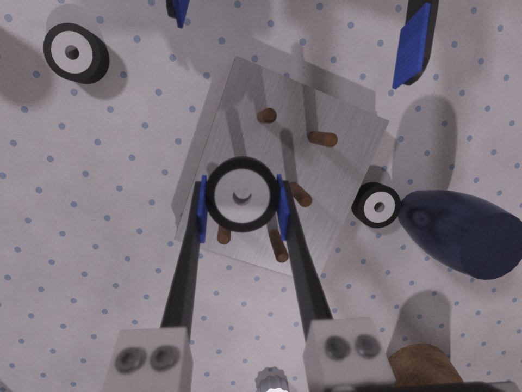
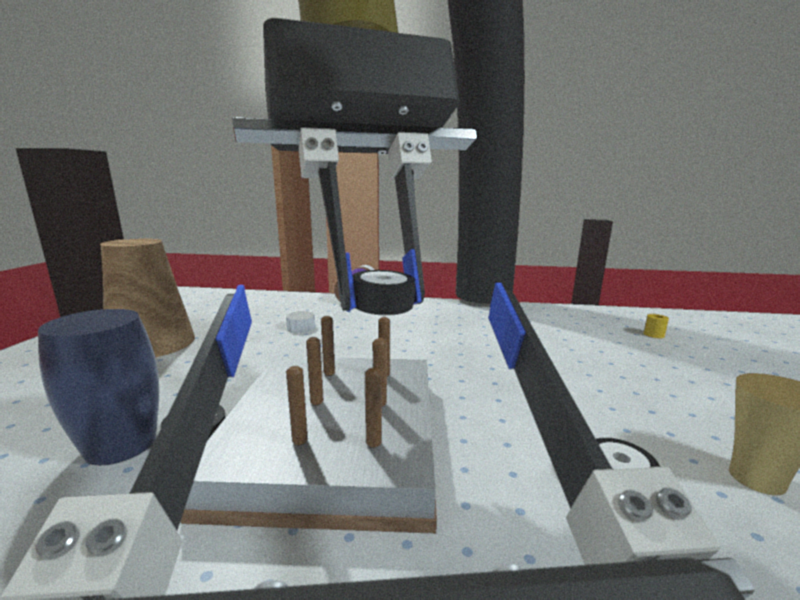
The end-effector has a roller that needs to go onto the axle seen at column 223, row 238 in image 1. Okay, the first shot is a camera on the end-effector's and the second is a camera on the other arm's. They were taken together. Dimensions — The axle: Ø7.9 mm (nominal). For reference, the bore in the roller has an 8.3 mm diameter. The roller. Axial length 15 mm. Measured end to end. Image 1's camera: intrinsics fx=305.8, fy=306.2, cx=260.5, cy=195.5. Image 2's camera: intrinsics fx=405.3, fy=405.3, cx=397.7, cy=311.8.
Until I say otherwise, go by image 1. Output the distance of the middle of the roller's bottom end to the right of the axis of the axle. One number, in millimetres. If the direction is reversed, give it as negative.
9.5
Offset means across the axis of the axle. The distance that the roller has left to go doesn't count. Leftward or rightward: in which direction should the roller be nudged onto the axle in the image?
Leftward
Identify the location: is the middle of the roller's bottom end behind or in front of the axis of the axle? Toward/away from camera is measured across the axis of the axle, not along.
In front
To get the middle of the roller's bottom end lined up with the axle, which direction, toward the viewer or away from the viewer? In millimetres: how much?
32.0 mm away
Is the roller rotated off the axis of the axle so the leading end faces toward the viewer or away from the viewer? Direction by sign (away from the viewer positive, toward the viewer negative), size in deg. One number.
2
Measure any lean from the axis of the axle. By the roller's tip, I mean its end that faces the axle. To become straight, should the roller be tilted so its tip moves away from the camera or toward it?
It should be tilted so its tip moves toward the camera.
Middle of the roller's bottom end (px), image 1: [242, 190]
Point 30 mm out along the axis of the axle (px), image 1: [221, 262]
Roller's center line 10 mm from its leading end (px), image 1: [242, 194]
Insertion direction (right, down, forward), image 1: [-0.09, -0.23, 0.97]
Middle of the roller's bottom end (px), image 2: [382, 305]
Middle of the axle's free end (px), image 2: [384, 317]
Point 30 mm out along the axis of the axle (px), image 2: [384, 270]
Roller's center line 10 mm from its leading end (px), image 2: [383, 287]
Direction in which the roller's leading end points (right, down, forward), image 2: [-0.06, 0.94, 0.33]
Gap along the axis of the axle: 18.5 mm
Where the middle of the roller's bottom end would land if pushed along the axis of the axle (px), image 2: [382, 338]
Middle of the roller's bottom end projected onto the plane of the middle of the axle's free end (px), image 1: [241, 182]
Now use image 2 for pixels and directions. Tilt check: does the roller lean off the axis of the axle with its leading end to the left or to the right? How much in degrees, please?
3° left
